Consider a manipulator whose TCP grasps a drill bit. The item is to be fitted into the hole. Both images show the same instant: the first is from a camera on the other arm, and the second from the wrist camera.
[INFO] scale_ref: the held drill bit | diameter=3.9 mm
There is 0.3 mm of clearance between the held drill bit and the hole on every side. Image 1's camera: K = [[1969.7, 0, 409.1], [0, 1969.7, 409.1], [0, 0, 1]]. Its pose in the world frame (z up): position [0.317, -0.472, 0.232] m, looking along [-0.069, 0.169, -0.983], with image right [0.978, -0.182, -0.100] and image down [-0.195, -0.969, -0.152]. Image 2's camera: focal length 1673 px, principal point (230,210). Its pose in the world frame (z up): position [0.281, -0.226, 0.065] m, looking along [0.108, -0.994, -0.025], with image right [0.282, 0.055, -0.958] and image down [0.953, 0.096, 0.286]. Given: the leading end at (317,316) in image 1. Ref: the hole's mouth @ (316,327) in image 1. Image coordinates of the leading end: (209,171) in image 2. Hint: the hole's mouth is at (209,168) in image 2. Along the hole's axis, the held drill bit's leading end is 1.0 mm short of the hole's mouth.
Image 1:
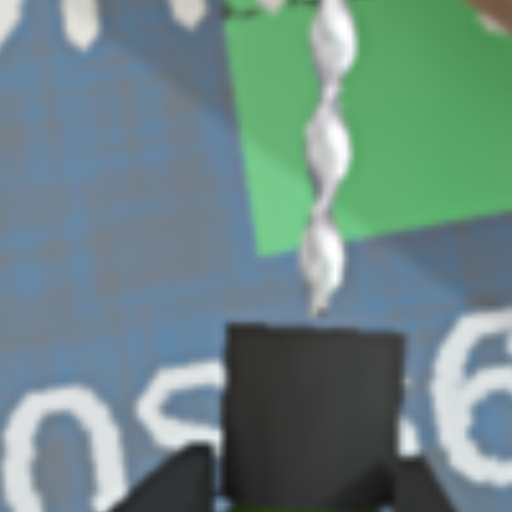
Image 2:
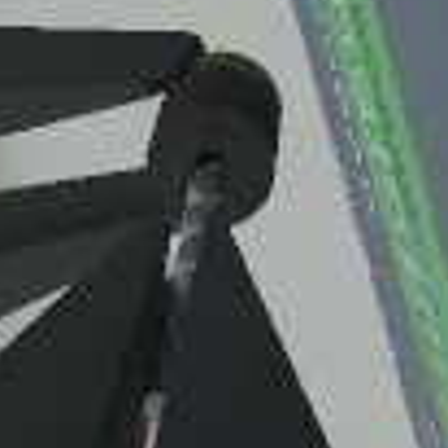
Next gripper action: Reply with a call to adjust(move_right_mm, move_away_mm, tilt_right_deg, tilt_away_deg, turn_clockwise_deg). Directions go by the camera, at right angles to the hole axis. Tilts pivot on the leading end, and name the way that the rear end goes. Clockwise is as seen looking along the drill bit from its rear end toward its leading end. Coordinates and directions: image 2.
adjust(0.0, 0.0, 0, 0, 0)
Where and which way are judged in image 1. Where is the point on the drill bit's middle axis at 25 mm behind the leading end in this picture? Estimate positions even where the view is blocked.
(332,36)
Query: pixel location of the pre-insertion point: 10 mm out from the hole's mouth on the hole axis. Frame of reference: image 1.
(322,216)
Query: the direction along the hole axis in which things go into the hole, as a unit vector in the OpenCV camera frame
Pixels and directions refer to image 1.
[-0.06, 1.00, 0.05]
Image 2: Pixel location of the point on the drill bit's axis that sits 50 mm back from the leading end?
(168,365)
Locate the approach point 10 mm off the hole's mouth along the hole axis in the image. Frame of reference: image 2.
(203,200)
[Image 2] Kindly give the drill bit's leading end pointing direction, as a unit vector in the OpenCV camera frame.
[0.07, -0.39, 0.92]
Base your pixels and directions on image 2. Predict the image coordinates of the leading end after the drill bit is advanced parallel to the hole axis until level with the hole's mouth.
(209,168)
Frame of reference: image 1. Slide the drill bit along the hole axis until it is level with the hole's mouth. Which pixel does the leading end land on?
(316,327)
